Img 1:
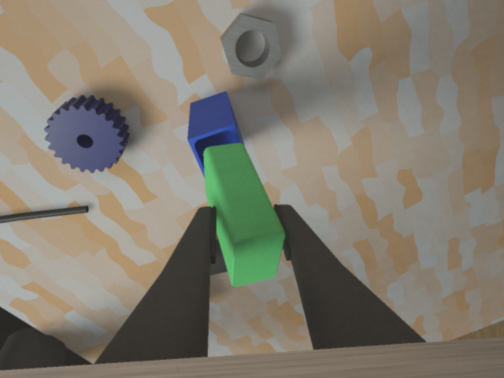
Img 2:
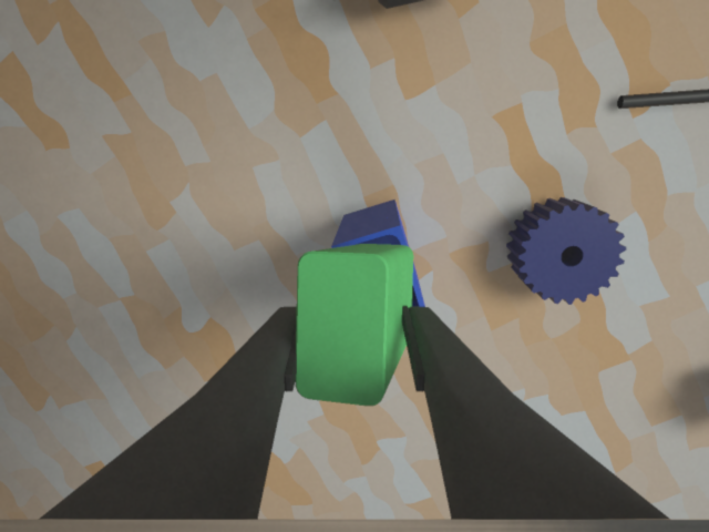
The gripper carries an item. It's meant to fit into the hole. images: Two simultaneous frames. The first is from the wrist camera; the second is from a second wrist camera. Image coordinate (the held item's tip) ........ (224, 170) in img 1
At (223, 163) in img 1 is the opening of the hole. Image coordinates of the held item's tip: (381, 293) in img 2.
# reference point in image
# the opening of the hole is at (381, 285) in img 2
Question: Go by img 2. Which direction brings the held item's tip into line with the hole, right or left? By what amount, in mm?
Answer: 0.0 mm
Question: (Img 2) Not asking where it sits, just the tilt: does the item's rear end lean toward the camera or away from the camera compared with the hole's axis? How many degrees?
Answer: toward, 13 degrees
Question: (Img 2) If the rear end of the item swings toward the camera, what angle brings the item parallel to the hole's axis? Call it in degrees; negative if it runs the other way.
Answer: -13
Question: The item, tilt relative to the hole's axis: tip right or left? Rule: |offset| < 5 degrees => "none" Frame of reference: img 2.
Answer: right
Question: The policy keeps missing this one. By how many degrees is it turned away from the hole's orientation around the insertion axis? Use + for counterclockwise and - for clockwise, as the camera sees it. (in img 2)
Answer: -18°
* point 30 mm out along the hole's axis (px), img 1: (227, 193)
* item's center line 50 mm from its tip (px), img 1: (251, 246)
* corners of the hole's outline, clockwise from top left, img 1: (191, 141), (232, 128), (251, 182), (215, 194)
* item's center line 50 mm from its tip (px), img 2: (348, 322)
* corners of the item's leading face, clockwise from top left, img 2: (355, 244), (412, 246), (408, 343), (352, 338)
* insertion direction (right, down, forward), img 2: [0.05, -0.29, 0.95]
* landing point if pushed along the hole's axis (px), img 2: (381, 286)
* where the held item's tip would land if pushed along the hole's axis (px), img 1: (223, 163)
